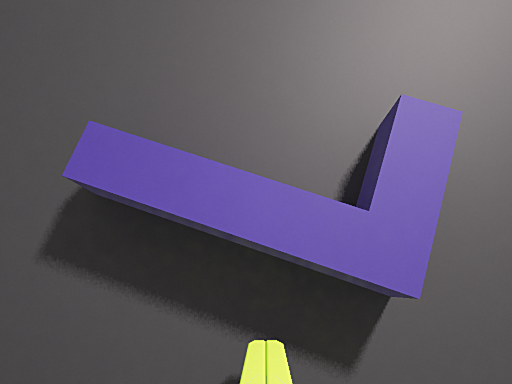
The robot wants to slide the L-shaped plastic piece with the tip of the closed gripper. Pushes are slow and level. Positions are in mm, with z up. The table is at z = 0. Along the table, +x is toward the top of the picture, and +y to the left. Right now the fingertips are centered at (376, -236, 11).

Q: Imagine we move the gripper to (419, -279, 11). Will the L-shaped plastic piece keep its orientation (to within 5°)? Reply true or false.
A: false
